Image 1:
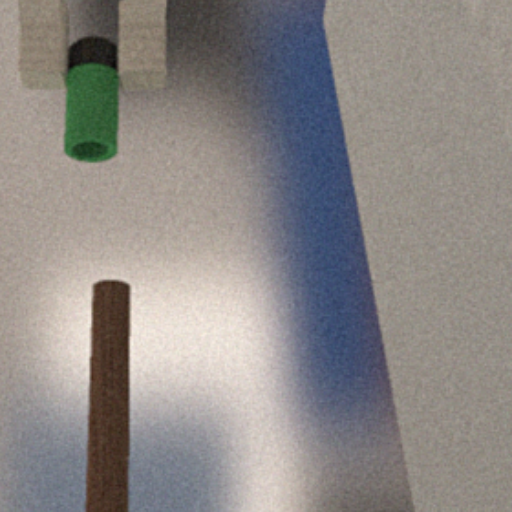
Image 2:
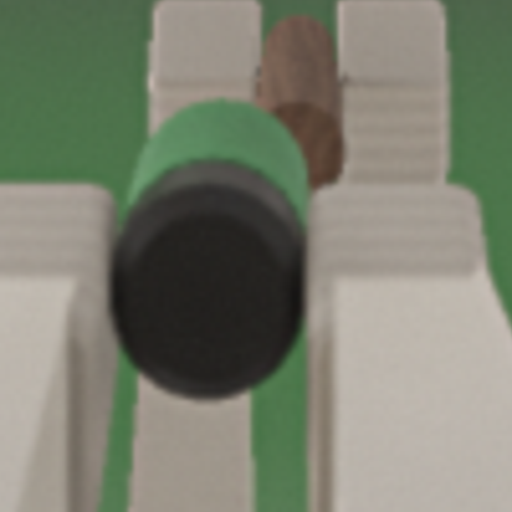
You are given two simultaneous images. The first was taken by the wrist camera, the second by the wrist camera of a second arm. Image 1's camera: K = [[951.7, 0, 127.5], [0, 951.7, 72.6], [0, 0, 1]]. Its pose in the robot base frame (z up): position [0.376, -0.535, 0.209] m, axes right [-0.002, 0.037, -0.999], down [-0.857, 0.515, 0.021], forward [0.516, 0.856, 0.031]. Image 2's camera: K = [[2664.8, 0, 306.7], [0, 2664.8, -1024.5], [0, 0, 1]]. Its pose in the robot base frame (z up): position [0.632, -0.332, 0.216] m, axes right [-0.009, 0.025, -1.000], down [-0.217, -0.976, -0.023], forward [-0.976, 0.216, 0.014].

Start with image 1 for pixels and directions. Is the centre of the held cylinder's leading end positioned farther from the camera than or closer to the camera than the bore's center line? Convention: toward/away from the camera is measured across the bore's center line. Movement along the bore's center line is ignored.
Closer
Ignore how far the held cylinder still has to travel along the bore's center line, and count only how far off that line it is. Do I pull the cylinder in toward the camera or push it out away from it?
Push it out away from the camera, 4 mm.
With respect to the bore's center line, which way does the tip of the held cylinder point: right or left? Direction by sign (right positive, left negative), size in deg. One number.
0
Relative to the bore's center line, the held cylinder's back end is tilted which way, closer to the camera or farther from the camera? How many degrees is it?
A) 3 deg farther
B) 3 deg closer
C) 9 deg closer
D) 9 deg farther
B
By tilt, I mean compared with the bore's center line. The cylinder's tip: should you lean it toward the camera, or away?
toward
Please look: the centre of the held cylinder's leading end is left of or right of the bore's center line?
Right
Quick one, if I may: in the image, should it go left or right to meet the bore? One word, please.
left
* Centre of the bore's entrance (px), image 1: [90, 150]
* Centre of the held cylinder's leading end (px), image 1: [111, 286]
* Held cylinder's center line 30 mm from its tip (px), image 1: [107, 467]
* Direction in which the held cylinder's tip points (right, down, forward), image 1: [0.01, -0.82, 0.57]
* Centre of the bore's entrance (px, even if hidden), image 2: [221, 191]
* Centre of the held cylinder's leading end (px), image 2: [298, 152]
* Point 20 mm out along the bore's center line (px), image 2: [230, 124]
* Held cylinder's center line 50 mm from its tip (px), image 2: [299, 68]
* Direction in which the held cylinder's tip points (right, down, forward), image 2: [0.00, -0.28, -0.96]
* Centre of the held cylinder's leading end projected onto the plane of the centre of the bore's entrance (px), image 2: [296, 253]
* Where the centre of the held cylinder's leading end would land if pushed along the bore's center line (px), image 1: [113, 142]
